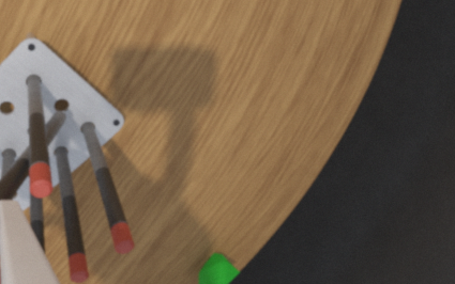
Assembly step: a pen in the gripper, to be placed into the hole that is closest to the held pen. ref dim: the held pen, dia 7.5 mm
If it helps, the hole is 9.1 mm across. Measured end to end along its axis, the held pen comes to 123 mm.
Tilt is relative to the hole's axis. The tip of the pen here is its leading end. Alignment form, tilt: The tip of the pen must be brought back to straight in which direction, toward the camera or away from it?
The tip must be brought back 12° toward the camera.
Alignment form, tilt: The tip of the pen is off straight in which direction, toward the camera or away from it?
The tip is off straight by 12° away from the camera.
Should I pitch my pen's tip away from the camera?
No.
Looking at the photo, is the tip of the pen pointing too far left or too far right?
It's pointing too far right.
